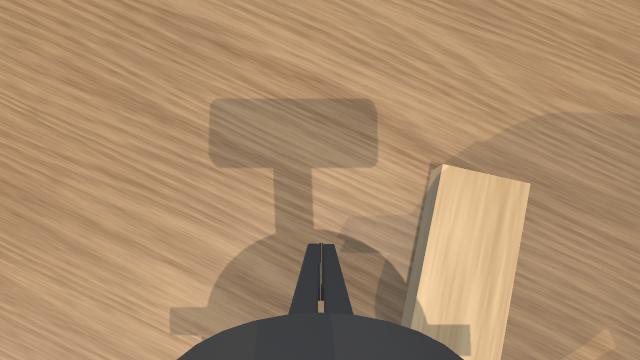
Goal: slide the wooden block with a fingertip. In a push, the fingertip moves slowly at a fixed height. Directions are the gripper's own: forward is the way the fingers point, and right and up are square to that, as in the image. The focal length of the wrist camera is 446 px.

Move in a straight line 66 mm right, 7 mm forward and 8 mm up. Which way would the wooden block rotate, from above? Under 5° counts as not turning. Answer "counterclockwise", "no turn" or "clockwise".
clockwise
